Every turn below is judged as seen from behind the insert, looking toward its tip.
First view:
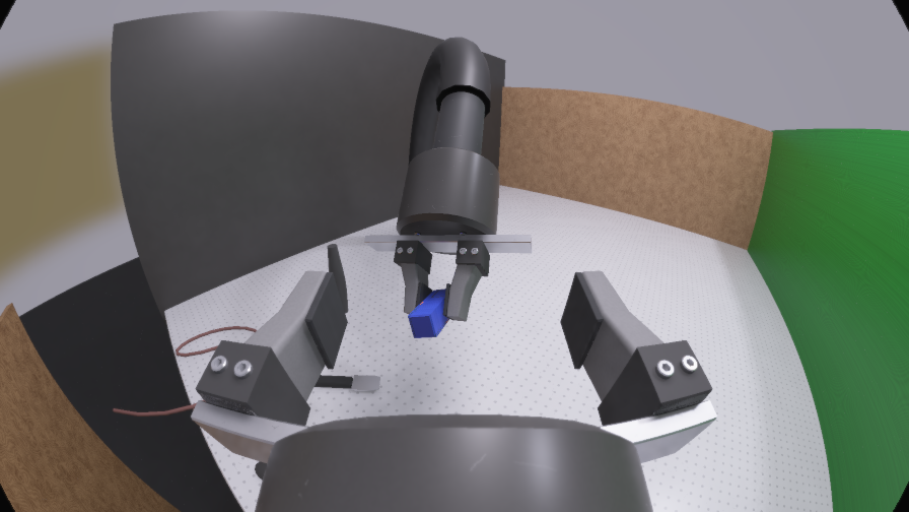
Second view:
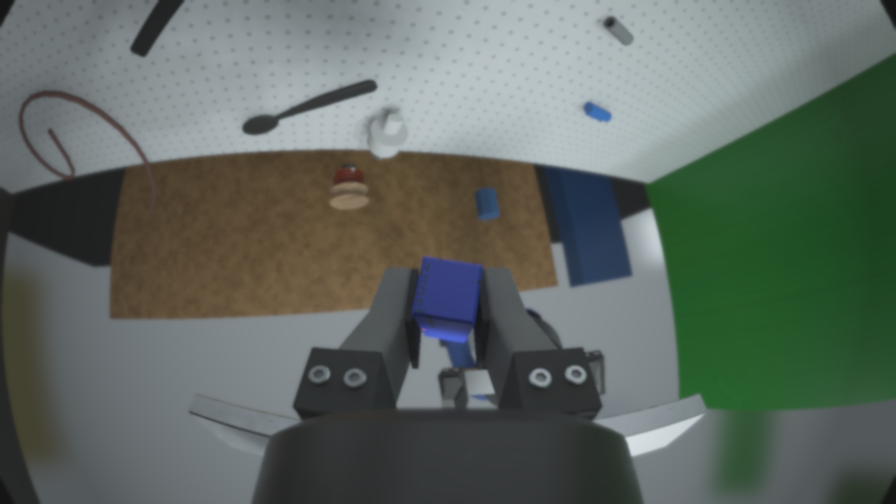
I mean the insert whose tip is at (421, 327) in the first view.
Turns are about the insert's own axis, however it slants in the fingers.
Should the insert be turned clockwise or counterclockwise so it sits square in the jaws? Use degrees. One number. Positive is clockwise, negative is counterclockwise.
-9

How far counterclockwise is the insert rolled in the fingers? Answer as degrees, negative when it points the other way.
-9

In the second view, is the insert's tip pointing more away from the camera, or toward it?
Away
